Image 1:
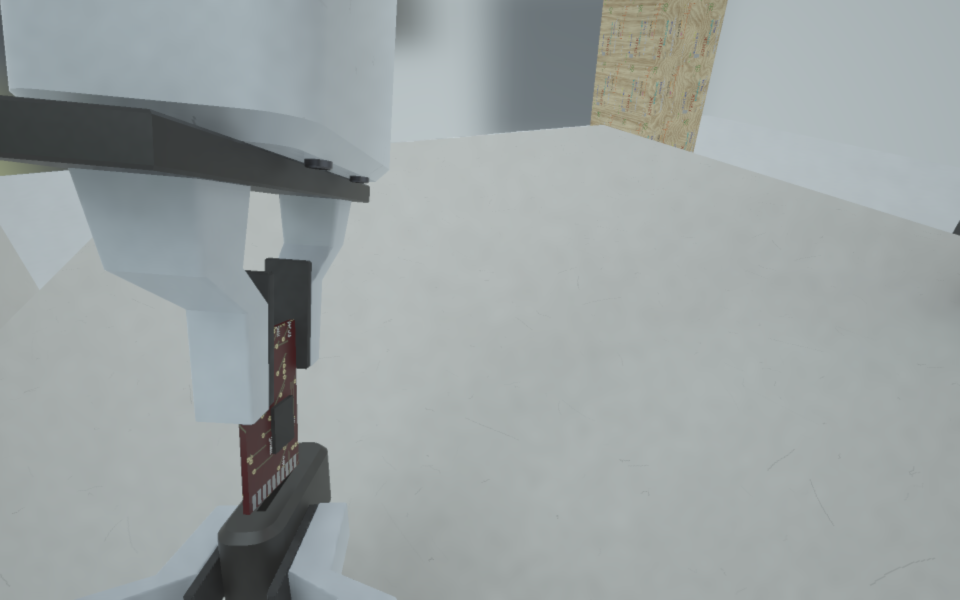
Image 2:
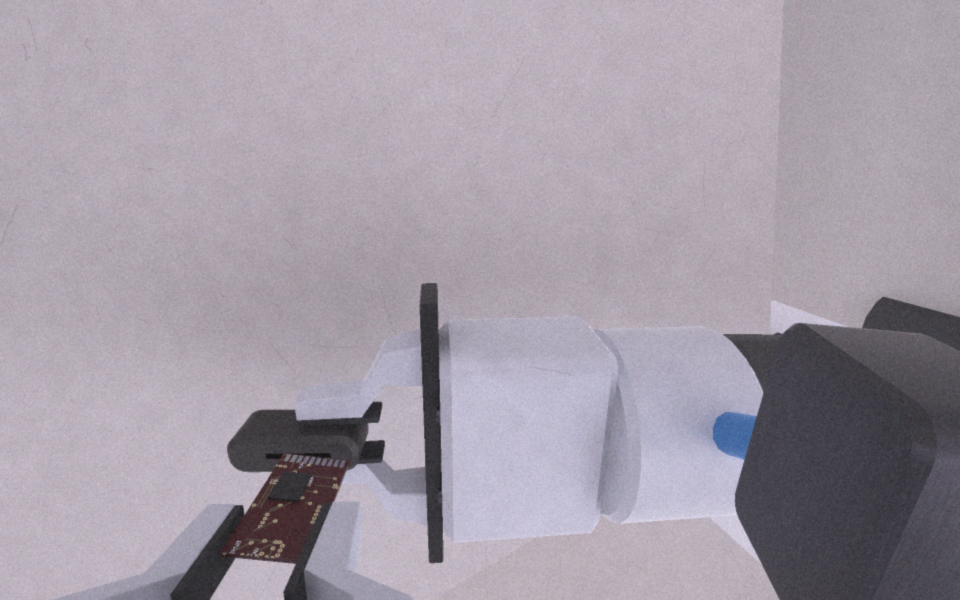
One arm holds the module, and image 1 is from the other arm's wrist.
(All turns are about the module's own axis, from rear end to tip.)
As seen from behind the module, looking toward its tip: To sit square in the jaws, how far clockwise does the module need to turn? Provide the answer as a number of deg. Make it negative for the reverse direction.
-9
